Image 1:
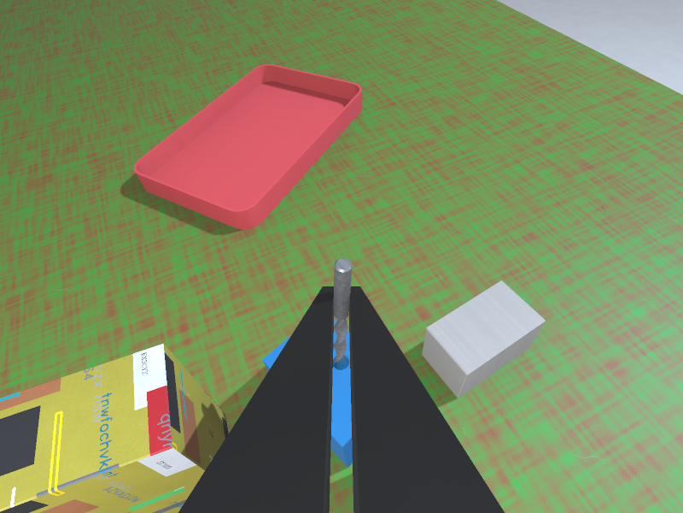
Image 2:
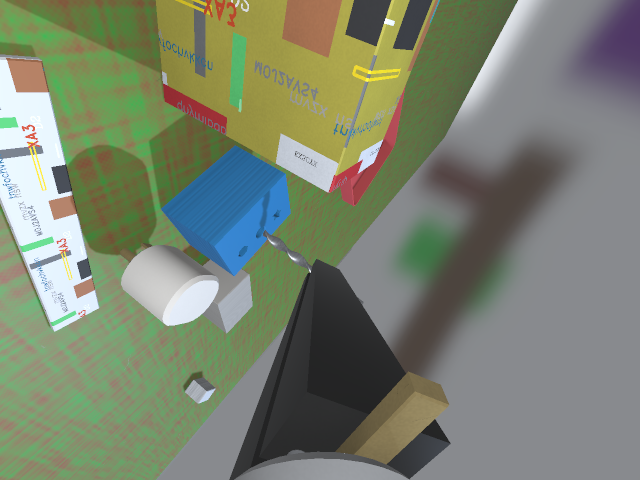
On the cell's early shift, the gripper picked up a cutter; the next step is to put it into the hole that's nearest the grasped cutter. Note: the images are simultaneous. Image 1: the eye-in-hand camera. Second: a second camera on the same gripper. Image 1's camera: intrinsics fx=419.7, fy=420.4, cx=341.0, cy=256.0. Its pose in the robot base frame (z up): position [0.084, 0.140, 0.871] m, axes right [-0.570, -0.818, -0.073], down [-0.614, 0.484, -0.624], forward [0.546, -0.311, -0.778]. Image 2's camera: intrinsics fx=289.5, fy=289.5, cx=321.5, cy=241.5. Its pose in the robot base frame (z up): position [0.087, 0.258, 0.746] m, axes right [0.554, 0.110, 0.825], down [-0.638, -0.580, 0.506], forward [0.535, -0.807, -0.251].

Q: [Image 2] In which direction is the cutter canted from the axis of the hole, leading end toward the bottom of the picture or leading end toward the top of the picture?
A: up
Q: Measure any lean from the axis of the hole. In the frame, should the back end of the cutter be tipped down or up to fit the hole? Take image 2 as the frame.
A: up
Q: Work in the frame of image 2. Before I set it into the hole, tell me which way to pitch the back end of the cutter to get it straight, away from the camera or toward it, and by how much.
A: Toward the camera by 4°
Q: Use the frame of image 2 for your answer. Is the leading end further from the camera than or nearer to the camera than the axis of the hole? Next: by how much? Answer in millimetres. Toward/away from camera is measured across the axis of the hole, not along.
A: 0 mm
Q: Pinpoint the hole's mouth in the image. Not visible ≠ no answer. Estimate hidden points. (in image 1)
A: (340, 361)
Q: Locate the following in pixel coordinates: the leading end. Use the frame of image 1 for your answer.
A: (338, 358)
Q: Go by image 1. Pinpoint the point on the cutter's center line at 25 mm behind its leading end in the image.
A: (340, 335)
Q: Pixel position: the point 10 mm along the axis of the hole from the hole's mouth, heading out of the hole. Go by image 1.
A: (339, 353)
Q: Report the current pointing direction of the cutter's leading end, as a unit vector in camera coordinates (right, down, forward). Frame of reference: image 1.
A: [-0.03, 0.65, 0.76]
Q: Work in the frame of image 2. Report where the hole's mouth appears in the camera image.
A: (260, 232)
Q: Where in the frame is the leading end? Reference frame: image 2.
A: (264, 233)
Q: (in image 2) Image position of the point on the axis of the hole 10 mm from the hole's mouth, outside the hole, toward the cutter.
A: (272, 239)
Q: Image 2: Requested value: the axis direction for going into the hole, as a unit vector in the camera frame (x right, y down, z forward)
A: [-0.83, -0.51, 0.25]
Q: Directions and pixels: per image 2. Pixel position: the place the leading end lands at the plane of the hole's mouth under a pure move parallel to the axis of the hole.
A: (261, 231)
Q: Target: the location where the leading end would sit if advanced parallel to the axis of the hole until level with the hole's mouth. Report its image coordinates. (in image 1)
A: (339, 360)
